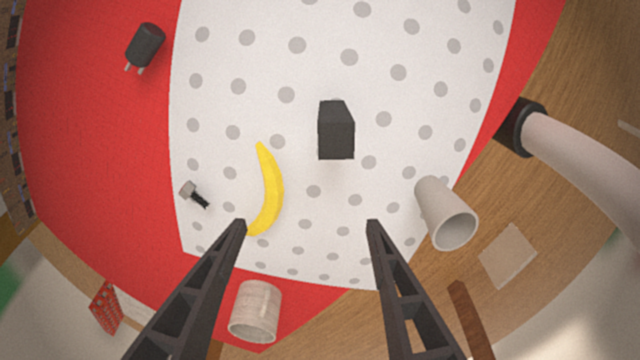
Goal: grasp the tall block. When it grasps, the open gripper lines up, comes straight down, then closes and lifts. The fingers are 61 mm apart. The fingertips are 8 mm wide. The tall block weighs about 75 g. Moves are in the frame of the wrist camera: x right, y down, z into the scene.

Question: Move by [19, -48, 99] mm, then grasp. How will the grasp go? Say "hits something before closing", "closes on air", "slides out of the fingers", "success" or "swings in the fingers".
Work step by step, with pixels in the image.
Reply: Open fingertips: [299, 152] and [365, 152]
Their height above the table: 66 mm
Way in: clear.
Between the pads: nothing. They close 5 mm to the side of it.
Answer: closes on air
